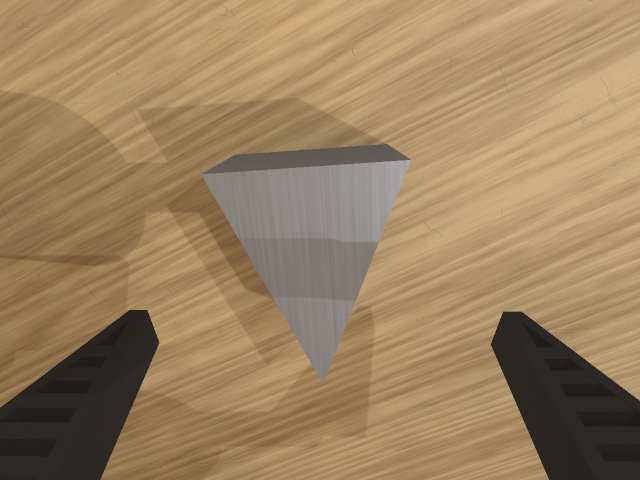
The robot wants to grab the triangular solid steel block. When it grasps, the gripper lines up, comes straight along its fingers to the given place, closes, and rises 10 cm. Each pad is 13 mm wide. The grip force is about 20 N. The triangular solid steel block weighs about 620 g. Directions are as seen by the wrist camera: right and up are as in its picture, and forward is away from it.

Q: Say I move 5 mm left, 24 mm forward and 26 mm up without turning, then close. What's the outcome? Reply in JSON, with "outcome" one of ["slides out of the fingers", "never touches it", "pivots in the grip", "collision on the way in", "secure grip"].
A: {"outcome": "secure grip"}

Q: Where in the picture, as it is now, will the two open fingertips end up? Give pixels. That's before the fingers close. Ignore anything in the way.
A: [172, 230] and [448, 230]

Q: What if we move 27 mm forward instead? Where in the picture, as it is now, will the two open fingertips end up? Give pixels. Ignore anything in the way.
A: [189, 308] and [458, 309]

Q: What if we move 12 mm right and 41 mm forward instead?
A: [234, 302] and [479, 302]

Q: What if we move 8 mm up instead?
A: [153, 296] and [496, 297]
